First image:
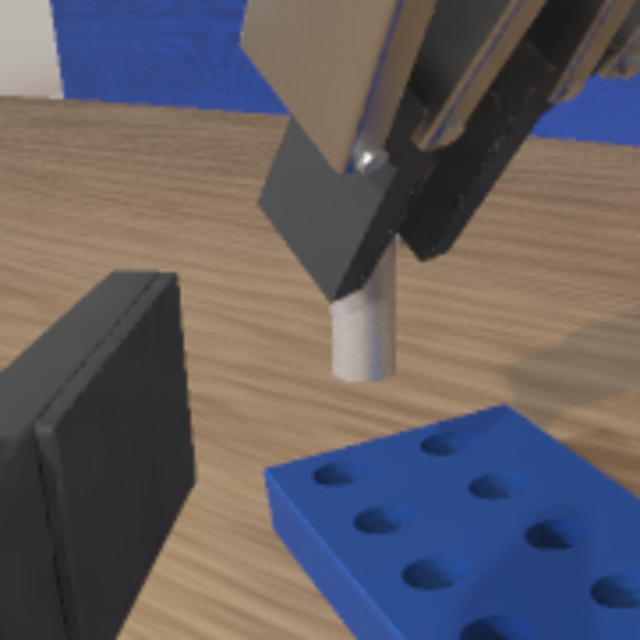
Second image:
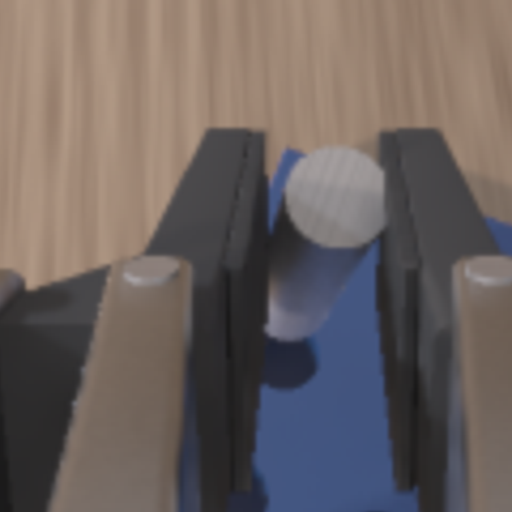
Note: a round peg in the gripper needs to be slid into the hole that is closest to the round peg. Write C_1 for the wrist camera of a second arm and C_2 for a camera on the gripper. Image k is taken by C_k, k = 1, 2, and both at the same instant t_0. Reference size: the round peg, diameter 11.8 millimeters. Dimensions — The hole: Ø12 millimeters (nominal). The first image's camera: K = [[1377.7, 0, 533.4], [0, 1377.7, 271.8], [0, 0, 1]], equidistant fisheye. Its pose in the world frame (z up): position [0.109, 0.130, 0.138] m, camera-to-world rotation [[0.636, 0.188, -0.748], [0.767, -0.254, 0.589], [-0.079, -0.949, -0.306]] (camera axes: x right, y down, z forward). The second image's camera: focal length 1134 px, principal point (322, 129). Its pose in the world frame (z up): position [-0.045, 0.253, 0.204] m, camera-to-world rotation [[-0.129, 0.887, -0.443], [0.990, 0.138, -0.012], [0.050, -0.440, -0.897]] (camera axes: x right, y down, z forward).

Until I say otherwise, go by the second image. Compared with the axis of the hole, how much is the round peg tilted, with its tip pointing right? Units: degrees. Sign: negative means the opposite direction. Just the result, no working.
-5.6

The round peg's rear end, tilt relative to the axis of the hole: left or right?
Right

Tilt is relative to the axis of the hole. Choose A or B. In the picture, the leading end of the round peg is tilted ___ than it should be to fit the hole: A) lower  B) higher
B

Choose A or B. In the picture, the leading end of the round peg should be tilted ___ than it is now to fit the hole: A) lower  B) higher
A
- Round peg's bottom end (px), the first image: (364, 371)
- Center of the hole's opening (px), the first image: (384, 519)
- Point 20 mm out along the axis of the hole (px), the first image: (371, 424)
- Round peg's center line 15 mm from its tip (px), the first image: (363, 293)
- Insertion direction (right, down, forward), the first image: [0.08, 0.95, 0.31]
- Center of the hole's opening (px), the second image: (284, 355)
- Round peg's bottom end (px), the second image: (289, 300)
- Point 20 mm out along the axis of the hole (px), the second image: (287, 320)
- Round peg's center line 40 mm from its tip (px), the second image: (332, 211)
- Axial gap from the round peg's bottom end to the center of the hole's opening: 30.8 mm
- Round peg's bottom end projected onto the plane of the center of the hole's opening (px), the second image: (284, 355)
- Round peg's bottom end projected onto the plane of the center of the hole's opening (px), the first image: (384, 519)
